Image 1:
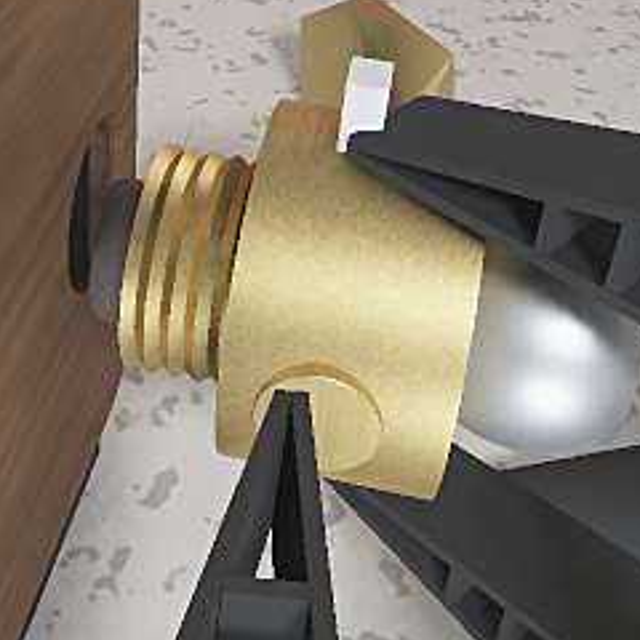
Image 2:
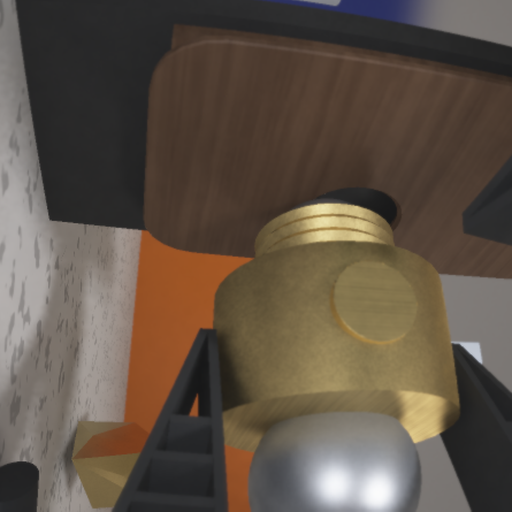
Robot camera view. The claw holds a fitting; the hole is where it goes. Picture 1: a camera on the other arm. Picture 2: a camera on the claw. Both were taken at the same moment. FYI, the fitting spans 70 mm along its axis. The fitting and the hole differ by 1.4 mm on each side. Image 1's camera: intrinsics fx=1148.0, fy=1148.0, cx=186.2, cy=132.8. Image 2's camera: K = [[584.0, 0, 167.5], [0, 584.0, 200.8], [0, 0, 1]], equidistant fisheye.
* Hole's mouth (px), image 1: (96, 202)
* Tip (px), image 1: (109, 247)
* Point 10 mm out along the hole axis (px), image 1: (166, 215)
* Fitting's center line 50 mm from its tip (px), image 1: (466, 313)
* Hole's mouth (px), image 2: (349, 220)
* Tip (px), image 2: (322, 223)
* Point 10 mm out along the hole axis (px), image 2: (353, 256)
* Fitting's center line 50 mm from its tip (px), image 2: (334, 435)
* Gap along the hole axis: 2.0 mm
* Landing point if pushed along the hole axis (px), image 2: (321, 216)
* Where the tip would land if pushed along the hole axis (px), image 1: (96, 244)

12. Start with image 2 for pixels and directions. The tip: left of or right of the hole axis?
Left

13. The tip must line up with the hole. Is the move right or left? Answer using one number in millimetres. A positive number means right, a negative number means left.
+6.6

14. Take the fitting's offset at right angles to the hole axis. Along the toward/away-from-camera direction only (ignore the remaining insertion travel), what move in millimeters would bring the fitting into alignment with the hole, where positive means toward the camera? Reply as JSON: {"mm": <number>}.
{"mm": -2.8}

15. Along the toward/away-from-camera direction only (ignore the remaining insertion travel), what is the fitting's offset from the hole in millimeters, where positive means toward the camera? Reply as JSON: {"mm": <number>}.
{"mm": 2.8}

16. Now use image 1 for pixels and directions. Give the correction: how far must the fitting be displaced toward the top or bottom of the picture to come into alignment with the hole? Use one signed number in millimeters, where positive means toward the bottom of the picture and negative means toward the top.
-5.8 mm

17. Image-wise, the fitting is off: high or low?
Low
